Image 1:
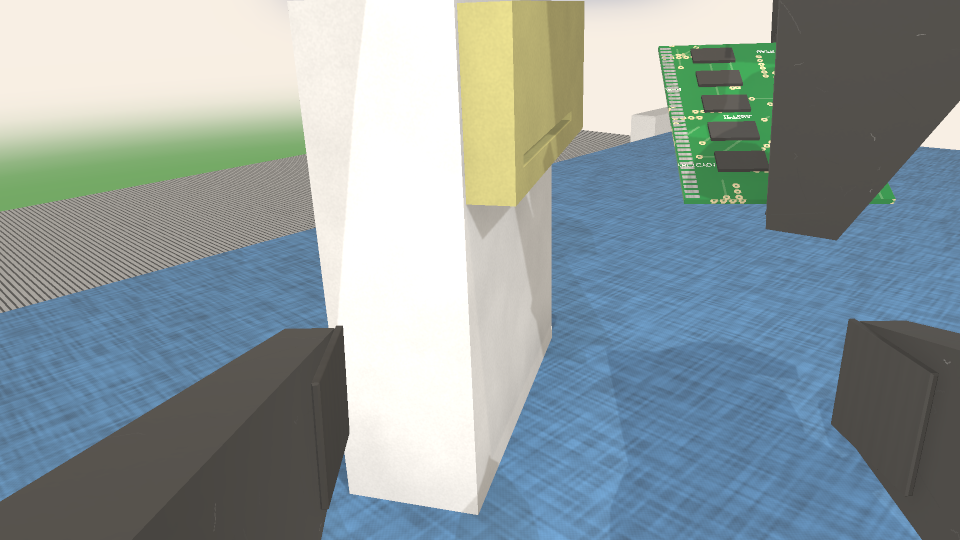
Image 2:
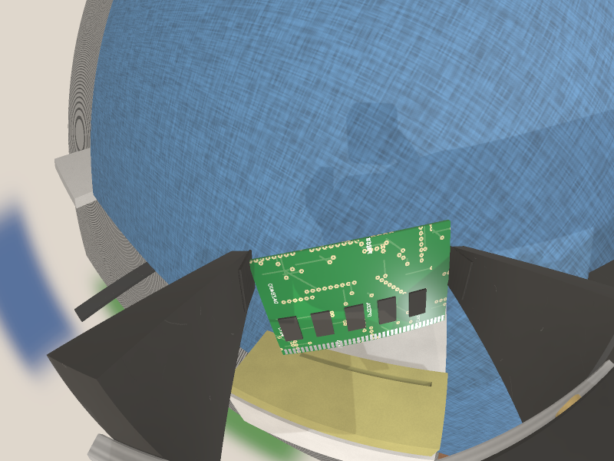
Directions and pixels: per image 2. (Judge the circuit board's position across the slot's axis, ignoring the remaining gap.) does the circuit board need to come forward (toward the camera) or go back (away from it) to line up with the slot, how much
back, 6 mm
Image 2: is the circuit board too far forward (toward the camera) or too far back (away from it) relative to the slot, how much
too far forward, 6 mm
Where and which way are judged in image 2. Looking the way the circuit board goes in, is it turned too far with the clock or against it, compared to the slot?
Against it
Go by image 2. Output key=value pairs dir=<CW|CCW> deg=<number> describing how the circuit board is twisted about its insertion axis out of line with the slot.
dir=CCW deg=25.6
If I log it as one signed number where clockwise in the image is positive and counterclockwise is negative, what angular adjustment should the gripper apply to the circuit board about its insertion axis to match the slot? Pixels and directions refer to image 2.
25.6°
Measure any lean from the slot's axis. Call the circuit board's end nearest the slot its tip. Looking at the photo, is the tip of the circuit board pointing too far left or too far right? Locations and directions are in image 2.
It's pointing too far right.
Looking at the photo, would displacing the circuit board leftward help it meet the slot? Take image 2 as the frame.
No
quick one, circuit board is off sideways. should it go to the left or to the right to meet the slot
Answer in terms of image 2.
to the right
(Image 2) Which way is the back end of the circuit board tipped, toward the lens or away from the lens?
Away from the lens
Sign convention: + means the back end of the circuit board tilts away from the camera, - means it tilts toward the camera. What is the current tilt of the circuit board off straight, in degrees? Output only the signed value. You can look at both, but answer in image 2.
+1.6
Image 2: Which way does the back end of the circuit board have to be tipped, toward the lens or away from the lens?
Toward the lens
